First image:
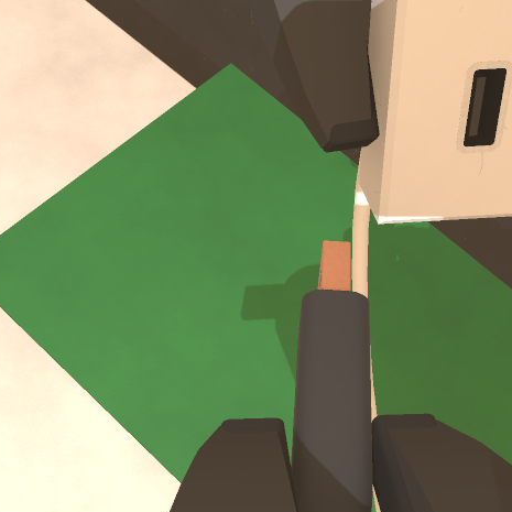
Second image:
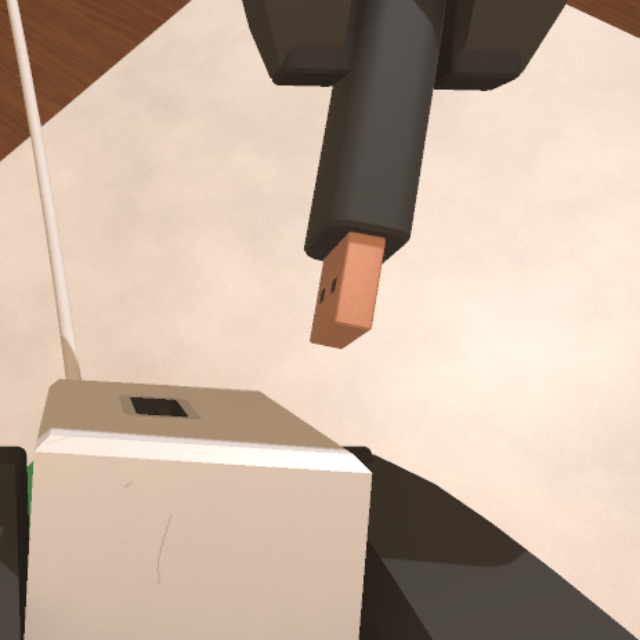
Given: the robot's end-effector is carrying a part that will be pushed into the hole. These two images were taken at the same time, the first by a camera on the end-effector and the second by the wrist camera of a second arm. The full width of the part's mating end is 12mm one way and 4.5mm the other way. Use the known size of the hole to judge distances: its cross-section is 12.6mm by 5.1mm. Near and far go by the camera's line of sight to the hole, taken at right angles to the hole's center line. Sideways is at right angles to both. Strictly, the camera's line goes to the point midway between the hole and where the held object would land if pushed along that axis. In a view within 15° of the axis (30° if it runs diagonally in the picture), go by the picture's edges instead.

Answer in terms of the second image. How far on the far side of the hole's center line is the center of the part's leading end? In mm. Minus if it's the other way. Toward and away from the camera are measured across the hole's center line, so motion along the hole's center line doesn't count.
+27.7
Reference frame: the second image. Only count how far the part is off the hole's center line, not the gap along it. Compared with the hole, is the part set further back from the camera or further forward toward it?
Further back
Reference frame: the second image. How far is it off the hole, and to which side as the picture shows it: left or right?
19.4 mm to the right
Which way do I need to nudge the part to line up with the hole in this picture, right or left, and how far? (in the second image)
Left, 19.4 mm
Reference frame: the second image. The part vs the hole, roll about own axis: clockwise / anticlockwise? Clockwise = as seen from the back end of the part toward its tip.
Clockwise
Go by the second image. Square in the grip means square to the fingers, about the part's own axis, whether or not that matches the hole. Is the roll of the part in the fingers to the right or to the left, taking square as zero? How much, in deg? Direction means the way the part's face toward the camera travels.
Right, 2 deg
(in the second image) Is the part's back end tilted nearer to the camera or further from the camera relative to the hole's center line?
Further
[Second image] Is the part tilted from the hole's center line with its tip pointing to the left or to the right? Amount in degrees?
Left, 6 deg
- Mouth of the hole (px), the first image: (484, 108)
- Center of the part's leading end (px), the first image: (333, 265)
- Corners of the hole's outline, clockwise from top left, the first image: (474, 69), (507, 67), (493, 145), (462, 146)
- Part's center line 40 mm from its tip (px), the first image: (329, 477)
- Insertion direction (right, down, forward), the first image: [-0.02, -0.56, 0.83]
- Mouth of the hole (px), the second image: (157, 406)
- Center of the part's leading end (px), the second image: (338, 336)
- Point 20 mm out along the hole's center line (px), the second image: (169, 213)
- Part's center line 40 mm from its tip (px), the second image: (385, 54)
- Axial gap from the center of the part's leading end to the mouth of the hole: 6.9 mm
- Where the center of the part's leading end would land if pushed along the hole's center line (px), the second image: (334, 390)
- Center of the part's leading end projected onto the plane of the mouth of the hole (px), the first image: (327, 245)
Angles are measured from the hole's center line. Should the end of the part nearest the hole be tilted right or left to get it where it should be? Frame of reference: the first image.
left
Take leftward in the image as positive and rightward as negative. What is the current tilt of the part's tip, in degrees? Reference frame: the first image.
-16°
